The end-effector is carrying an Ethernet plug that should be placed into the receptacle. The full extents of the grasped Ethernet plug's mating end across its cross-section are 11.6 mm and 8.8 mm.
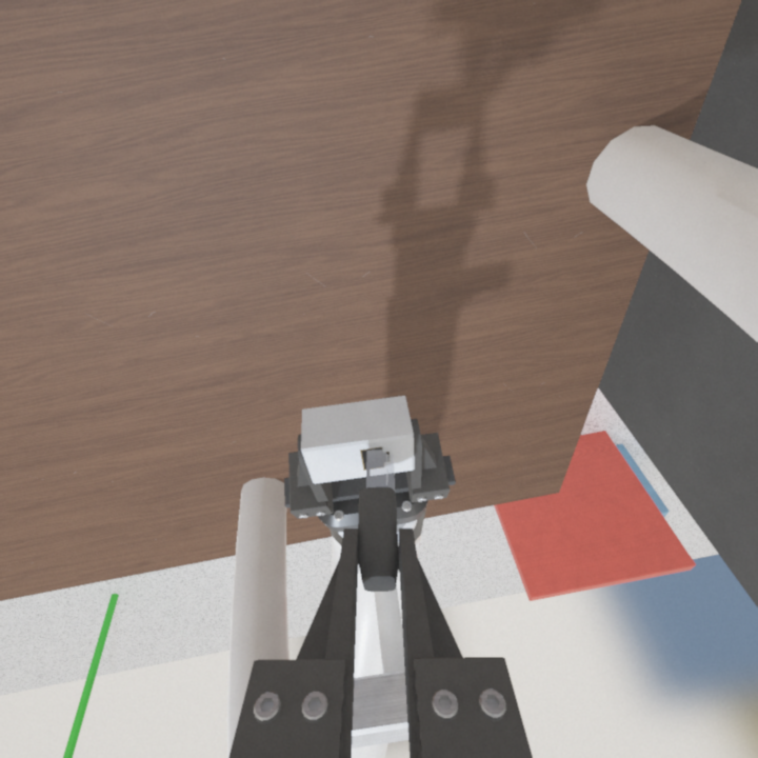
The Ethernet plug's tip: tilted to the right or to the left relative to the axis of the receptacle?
right
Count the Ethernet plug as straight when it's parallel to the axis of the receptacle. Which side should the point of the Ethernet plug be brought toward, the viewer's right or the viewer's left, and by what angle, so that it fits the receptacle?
The viewer's left, 6°
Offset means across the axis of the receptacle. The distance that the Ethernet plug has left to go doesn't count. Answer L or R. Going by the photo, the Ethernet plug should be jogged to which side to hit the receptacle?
L
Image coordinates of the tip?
(377, 459)
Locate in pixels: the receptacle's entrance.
(372, 458)
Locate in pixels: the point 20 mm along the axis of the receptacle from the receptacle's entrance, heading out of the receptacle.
(378, 511)
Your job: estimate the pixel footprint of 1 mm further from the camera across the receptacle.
1.6
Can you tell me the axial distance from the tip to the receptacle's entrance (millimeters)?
0.5 mm
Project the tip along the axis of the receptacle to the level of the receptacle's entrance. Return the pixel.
(377, 458)
